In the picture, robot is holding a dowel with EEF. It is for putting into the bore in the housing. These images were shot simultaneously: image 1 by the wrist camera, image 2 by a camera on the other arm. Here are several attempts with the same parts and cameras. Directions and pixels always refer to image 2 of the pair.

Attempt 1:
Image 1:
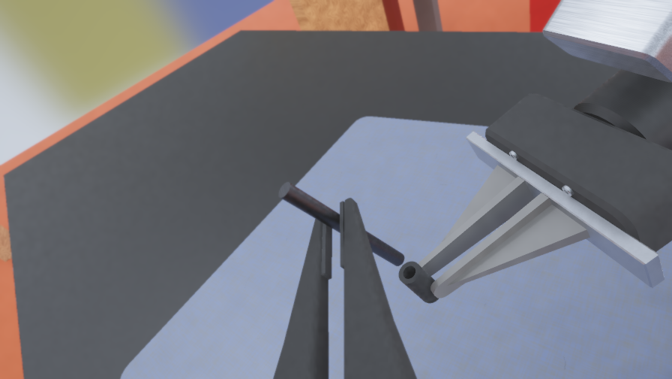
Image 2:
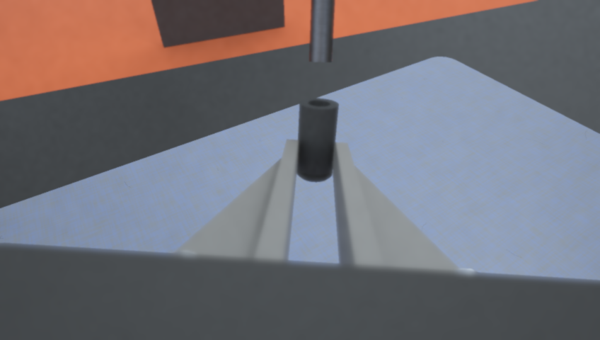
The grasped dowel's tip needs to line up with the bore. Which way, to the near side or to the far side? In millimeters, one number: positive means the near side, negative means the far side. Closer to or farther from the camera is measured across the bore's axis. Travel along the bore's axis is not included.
-1.2
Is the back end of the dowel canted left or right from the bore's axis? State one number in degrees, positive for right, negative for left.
-1.6
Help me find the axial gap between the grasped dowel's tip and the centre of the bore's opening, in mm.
12.3

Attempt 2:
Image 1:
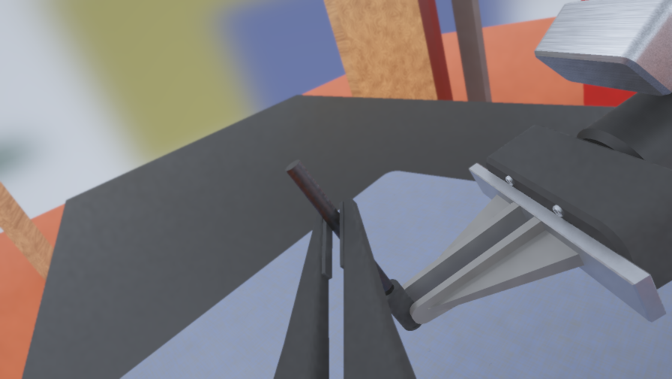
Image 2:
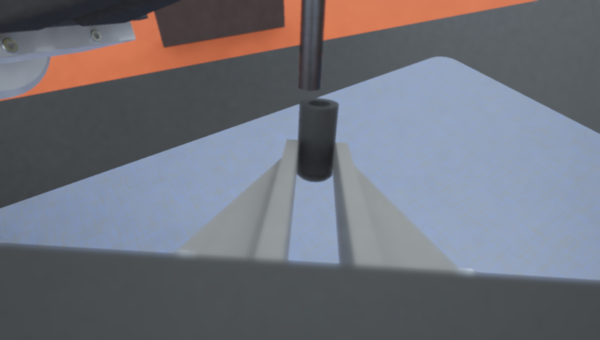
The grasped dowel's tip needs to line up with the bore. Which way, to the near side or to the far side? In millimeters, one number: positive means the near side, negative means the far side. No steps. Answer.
-0.9
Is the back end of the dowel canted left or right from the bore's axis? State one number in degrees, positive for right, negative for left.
-0.6
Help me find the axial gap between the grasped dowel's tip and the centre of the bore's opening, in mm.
4.7

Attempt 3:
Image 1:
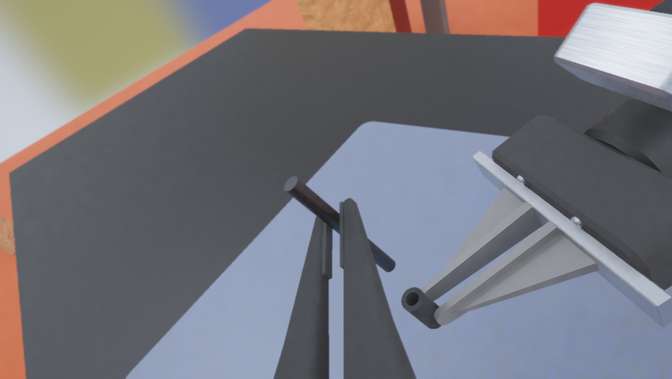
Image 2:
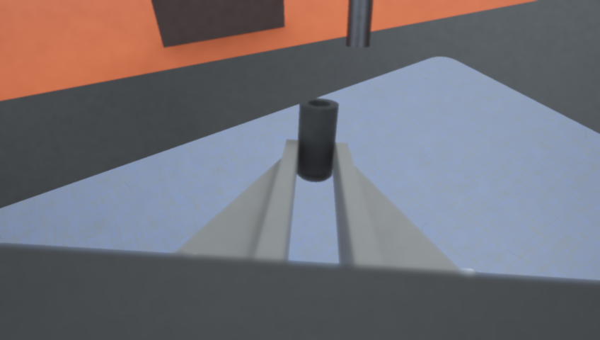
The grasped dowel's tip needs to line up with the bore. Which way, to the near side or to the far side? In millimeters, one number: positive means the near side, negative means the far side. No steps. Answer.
-1.6
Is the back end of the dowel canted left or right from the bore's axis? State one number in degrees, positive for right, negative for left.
-2.3
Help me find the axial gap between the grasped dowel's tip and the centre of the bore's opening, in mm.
17.2

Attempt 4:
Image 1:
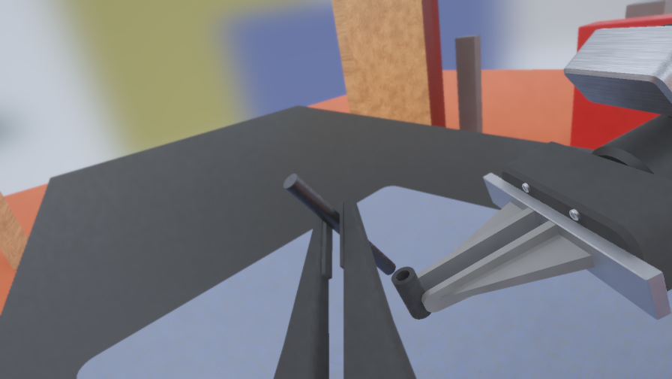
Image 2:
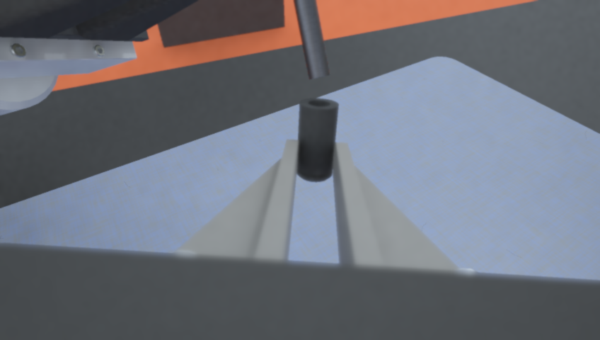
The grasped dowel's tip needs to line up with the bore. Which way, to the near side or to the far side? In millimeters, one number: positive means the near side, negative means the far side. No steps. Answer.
3.8
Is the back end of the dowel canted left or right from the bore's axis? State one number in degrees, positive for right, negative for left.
-15.3
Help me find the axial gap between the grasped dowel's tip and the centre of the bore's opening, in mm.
6.9

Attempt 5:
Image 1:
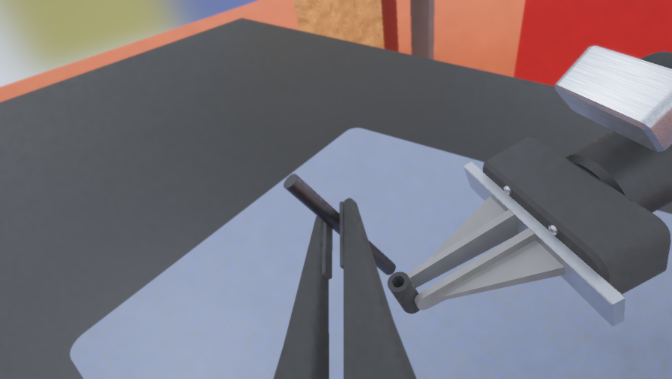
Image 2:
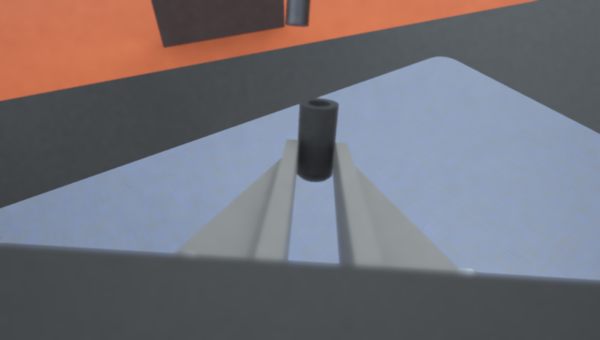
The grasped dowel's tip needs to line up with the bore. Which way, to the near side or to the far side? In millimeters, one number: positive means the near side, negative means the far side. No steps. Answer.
-0.4
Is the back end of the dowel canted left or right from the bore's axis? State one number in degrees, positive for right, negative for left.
1.1
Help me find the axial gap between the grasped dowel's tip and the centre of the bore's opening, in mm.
21.5

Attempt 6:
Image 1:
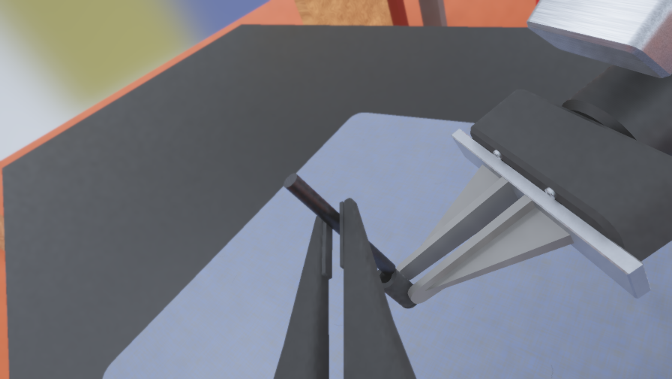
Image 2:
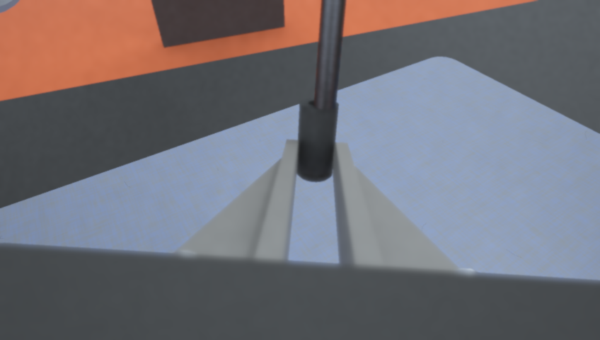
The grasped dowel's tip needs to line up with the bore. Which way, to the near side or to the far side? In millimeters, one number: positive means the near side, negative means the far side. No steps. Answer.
-3.3
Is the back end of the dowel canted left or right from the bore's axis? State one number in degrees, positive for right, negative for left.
0.3
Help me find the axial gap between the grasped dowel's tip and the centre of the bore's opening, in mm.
0.2
